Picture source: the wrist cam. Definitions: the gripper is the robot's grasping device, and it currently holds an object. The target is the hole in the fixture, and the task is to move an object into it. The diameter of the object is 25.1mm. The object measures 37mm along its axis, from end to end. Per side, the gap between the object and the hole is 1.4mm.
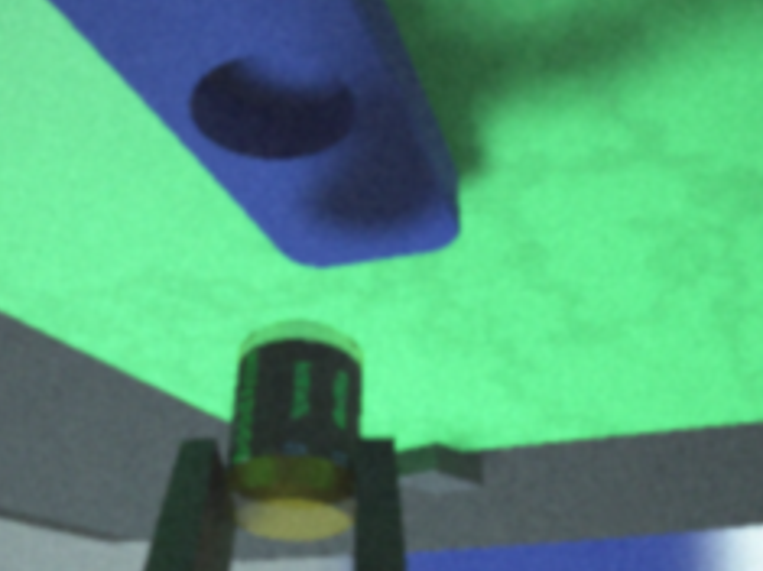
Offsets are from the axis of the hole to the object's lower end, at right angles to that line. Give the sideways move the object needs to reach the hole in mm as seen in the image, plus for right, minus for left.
-8.3 mm
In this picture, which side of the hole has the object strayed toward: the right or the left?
It has strayed toward the right.
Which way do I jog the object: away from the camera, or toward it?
toward
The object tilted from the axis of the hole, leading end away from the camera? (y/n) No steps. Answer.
Yes
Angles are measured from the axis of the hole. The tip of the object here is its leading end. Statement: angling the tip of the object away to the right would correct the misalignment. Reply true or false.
false
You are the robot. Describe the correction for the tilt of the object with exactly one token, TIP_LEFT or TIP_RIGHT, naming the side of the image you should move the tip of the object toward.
TIP_LEFT
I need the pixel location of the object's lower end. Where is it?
(301, 349)
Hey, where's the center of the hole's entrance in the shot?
(272, 111)
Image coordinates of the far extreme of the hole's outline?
(270, 160)
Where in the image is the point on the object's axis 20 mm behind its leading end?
(295, 438)
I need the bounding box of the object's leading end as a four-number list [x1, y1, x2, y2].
[249, 319, 353, 376]
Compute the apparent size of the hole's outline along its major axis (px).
168
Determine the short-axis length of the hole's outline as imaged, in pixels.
106
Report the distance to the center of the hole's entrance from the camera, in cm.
13.2 cm
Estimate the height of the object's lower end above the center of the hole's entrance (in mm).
25.1
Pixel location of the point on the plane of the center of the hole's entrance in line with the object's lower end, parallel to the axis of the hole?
(306, 243)
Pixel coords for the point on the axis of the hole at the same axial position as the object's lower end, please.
(260, 236)
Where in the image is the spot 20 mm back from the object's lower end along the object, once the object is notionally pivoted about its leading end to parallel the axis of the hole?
(298, 445)
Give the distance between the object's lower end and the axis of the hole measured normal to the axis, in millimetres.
43.8
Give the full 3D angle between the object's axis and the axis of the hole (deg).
10
